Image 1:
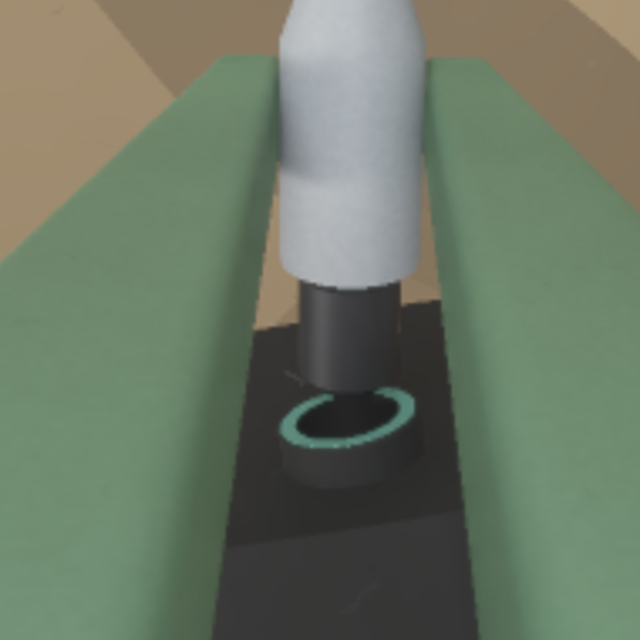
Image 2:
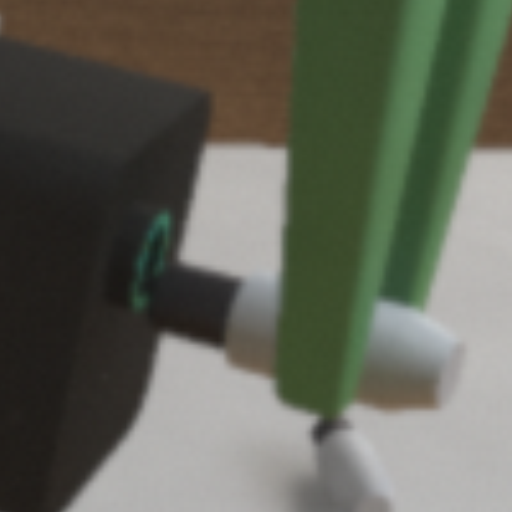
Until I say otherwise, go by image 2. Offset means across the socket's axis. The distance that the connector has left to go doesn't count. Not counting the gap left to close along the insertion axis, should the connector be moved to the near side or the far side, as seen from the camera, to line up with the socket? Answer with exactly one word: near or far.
near
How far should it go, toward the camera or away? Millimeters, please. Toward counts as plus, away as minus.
+1.1 mm
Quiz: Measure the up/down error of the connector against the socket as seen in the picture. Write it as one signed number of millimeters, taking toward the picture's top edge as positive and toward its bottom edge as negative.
-4.1 mm
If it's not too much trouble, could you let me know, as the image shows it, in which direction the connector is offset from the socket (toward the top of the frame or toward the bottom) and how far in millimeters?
Toward the bottom of the frame, 4.1 mm
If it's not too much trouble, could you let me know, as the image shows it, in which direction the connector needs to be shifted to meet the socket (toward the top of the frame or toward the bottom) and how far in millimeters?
Toward the top of the frame, 4.1 mm
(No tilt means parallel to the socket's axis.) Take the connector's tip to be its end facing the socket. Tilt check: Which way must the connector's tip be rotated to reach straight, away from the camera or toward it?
The tip must be rotated 12.5° toward the camera.
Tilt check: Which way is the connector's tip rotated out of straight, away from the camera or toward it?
The tip is rotated 12.5° away from the camera.
